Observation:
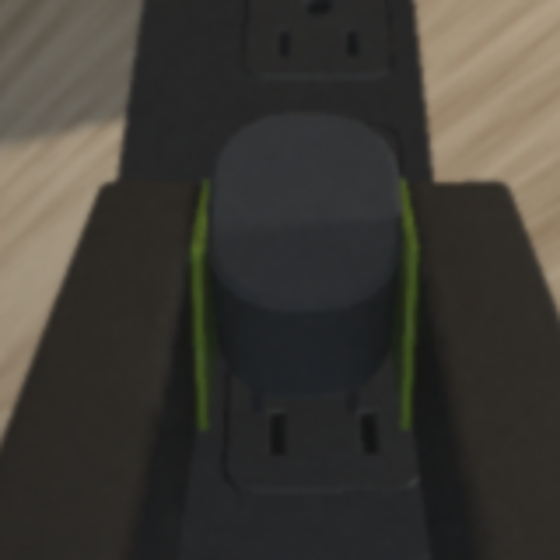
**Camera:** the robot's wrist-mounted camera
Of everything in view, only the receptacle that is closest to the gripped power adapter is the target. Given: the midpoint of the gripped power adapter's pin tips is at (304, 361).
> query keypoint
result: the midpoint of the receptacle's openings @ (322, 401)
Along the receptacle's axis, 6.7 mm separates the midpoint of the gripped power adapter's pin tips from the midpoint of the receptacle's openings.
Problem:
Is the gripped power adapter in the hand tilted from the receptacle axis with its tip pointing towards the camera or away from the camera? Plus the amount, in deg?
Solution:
Away, 7 deg
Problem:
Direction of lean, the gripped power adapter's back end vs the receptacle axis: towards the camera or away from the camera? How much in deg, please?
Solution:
Towards, 7 deg
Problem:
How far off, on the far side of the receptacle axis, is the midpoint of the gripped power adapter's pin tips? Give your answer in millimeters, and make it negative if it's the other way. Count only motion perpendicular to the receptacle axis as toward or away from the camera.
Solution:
2.3
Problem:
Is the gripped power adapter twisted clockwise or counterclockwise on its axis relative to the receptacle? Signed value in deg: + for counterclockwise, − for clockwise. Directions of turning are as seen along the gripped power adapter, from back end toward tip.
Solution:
0
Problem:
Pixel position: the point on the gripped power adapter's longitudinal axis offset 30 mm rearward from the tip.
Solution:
(304, 243)
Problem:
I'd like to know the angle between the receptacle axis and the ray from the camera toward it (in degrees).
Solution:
33 deg
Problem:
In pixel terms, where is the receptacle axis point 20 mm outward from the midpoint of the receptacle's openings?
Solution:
(324, 318)
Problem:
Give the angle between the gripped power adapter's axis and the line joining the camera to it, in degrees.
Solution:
28 deg
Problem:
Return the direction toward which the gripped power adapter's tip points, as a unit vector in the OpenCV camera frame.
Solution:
[0.00, 0.68, 0.74]
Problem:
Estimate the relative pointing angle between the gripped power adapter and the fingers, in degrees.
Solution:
59 deg
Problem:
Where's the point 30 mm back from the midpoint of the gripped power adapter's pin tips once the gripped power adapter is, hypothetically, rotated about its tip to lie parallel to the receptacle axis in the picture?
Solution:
(304, 220)
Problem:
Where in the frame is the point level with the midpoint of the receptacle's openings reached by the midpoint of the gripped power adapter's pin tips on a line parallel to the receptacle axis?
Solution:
(304, 388)
